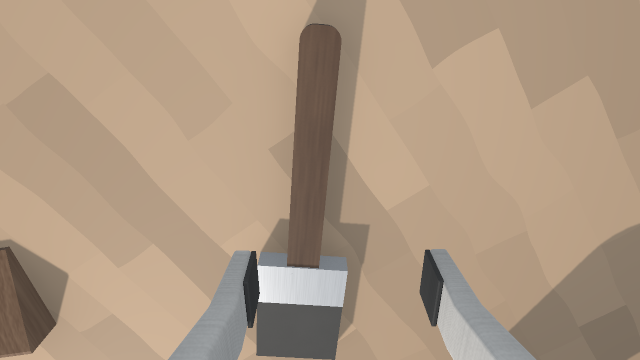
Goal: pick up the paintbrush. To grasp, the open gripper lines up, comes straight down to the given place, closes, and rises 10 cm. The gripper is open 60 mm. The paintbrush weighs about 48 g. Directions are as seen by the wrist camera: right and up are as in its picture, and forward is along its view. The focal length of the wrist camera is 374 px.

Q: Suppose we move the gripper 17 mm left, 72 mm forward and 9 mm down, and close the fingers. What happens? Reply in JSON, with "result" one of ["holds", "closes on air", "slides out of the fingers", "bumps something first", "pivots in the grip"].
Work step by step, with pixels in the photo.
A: Open fingertips: [248, 256] and [356, 256]
Their height above the table: 9 mm
Way in: clear.
The fingers overlap it by 4 mm from their tips.
Width at the pads: 50 mm
Once gripped, the pads press on it head-on.
Weight: about 48 g
Center of mass: [303, 254], 3 mm horizontally from the middle of where it's gripped
The pads can hold that.
Answer: {"result": "holds"}

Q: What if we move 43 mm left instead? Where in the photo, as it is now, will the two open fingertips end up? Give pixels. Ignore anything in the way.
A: [140, 272] and [304, 271]

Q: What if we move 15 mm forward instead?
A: [264, 263] and [411, 262]
